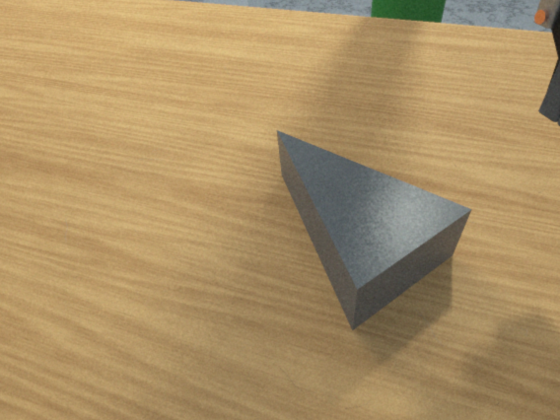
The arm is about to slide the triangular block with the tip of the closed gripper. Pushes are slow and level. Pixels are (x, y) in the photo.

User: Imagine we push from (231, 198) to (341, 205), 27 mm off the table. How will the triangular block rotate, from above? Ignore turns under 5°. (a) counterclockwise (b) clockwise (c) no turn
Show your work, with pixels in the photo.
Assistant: In the photo, it goes mostly right.
The center of mass is at (358, 222). Projected to the push's height, it's at (360, 205).
The push's line passes through the center of mass.
Pushing right, through the center of mass, slides it with almost no turn.
Answer: c
